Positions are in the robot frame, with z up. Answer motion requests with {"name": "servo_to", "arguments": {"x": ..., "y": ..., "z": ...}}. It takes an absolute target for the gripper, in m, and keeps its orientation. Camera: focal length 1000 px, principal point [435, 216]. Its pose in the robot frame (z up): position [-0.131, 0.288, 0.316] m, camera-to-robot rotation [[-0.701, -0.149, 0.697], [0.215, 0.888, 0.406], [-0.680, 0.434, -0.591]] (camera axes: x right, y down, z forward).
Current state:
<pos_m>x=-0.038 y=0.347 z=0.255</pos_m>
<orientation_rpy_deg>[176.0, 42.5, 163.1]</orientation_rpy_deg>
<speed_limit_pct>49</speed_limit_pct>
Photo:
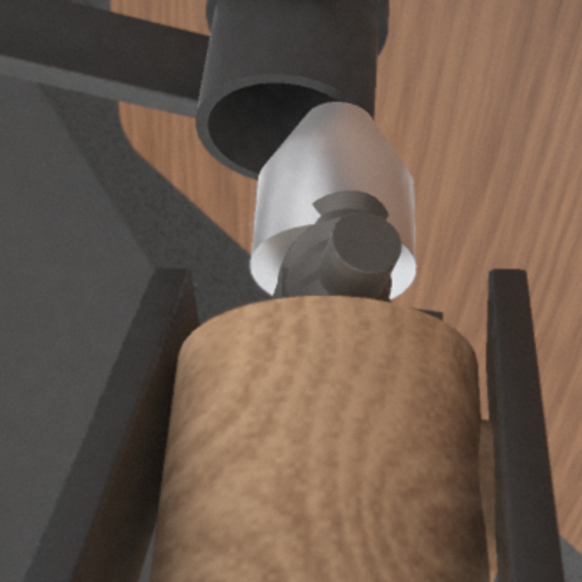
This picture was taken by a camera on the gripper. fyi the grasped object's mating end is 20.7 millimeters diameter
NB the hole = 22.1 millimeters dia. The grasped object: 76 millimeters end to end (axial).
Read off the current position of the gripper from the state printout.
x=-0.038 y=0.347 z=0.255
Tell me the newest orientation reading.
[176.0, 42.5, 163.1]
